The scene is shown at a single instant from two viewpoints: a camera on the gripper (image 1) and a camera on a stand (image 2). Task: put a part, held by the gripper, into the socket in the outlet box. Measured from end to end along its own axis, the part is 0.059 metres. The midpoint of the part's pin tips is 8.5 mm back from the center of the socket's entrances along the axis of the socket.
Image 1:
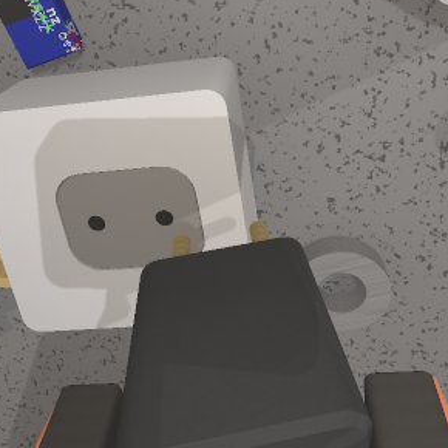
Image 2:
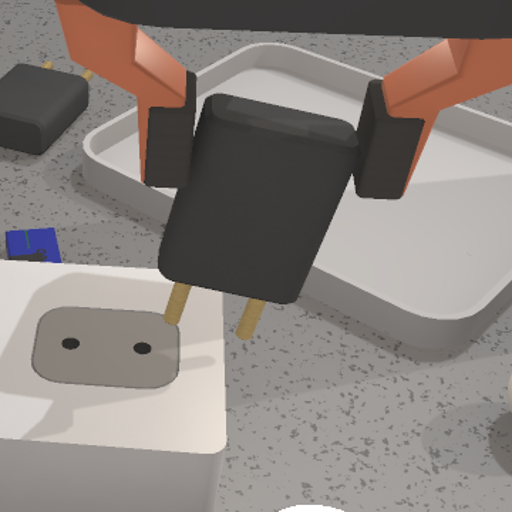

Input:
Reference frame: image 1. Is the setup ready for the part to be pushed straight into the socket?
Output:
Not yet. Swing the part's rear end 8° to the left and 7° further from the camera, pivoting on its leading end. Move the part 23.1 mm to the left and 10.8 mm further from the camera. Then guide it straight in.

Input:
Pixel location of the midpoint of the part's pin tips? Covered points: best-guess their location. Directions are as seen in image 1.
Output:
(219, 234)

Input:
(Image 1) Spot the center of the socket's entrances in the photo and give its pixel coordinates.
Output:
(130, 220)

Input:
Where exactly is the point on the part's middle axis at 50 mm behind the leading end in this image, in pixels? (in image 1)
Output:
(242, 423)

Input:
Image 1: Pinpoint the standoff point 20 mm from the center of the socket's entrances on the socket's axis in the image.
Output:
(105, 272)

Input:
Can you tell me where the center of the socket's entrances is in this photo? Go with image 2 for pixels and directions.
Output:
(106, 345)

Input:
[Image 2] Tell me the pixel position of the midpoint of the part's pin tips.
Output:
(206, 328)

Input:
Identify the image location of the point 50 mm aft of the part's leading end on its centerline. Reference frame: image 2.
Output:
(270, 155)

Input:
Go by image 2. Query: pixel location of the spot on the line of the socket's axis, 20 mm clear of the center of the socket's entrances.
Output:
(109, 286)

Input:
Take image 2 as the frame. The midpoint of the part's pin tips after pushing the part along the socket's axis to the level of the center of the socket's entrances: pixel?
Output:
(203, 353)

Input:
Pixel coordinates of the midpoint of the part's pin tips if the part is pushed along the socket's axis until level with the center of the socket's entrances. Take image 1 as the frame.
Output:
(223, 214)
